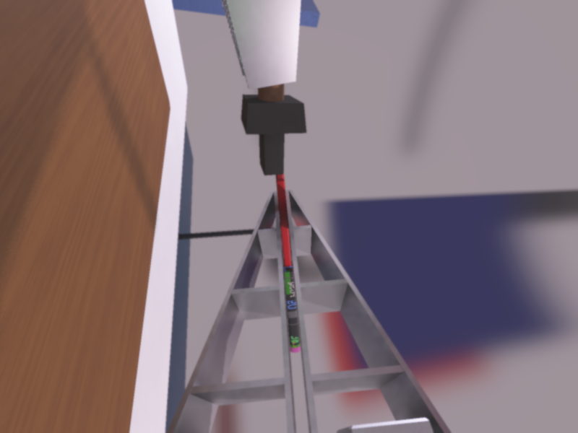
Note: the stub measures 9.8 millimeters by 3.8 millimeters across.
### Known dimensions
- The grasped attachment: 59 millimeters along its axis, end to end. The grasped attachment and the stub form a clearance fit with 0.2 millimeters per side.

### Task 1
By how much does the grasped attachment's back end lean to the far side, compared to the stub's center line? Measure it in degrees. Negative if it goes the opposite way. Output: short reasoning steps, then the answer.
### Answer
If it were straight, the grasped attachment would be seen about 62° from end-on
It's seen about 68° from end-on
Its back end leans 68 - 62 = 6° to the far side, so its leading end points to the near side
=> 6
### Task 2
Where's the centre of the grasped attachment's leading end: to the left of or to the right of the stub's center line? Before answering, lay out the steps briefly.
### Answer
Leading end at (271, 168), stub at (279, 173)
Gap along the axis ≈ 2.0 mm
Pushed straight on, it lands at (271, 172)
Its miss has a component of 8.0 px left
Scale that way ≈ 2.25 px/mm
Offset = 8.0 / 2.25 = 3.6 mm
=> left
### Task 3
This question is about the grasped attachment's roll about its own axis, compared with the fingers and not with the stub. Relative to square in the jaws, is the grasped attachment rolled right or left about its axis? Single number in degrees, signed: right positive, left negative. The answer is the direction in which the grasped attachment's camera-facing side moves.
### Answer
-1
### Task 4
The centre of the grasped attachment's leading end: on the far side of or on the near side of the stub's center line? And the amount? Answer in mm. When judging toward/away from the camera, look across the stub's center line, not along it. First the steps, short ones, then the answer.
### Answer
Leading end at (271, 168), stub at (279, 173)
Gap along the axis ≈ 2.0 mm
Pushed straight on, it lands at (271, 172)
Its miss has a component of 1.6 px to the far side
Scale that way ≈ 1.1 px/mm
Offset = 1.6 / 1.1 = 1.5 mm
=> far side, 1.5 mm
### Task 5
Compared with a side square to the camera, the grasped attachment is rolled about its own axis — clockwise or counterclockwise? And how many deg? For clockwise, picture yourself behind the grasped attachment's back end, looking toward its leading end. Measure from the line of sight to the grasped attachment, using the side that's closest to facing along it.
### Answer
counterclockwise, 10°
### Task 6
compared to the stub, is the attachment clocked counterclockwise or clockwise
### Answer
counterclockwise
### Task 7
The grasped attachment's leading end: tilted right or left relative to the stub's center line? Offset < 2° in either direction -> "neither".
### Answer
left
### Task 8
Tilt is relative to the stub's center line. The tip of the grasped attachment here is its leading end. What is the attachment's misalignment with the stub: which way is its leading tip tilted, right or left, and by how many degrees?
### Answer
Left, 6 degrees
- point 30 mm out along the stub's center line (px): (273, 101)
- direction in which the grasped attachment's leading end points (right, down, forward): [-0.03, 0.84, 0.54]
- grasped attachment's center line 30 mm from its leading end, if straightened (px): (263, 95)
